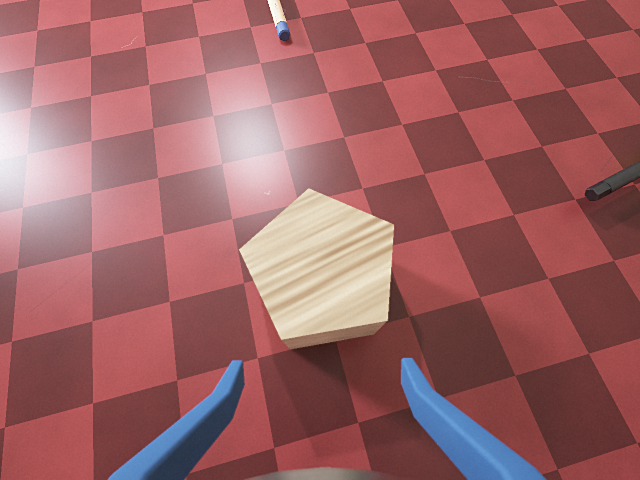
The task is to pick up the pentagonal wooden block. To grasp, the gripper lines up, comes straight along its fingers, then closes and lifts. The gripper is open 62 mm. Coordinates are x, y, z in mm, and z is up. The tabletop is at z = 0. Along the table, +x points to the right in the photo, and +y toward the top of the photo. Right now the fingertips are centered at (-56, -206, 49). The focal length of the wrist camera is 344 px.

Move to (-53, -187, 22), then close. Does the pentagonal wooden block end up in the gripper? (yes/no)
yes

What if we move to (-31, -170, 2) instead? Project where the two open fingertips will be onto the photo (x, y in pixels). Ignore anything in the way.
(311, 308) and (421, 307)
